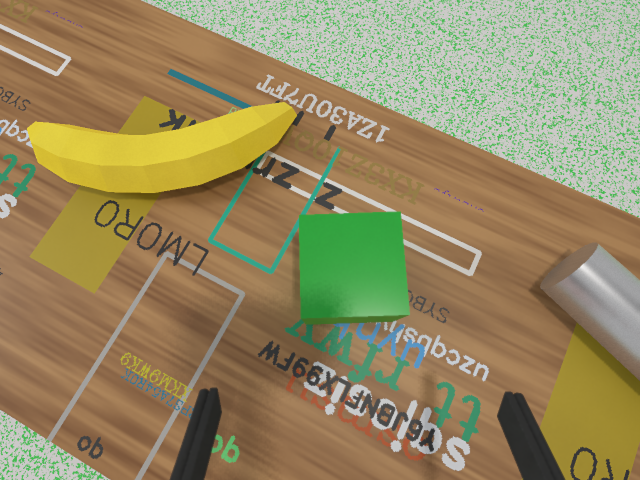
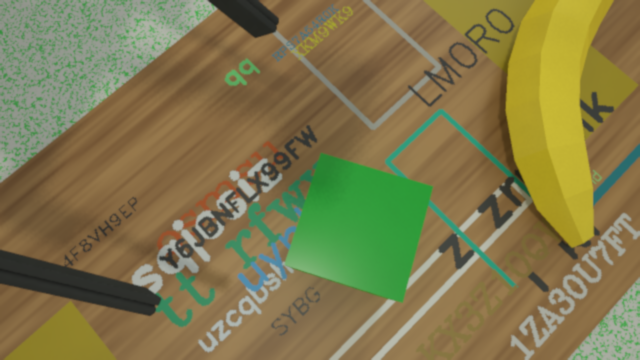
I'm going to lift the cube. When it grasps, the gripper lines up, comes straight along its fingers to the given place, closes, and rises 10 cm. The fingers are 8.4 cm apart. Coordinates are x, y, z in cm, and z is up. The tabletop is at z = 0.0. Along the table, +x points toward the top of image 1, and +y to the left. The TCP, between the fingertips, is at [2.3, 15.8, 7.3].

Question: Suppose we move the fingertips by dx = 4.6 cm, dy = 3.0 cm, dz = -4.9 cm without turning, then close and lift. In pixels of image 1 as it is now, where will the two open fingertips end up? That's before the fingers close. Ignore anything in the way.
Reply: [188, 277] and [375, 278]

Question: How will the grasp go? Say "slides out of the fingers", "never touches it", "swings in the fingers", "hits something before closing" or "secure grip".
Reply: hits something before closing

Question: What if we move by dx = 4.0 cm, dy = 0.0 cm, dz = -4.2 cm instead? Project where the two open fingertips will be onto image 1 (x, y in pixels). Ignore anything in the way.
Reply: [251, 287] and [448, 289]

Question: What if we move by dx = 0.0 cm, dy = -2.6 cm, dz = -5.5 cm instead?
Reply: [312, 384] and [507, 386]

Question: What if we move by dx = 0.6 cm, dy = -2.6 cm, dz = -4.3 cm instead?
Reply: [311, 370] and [518, 372]
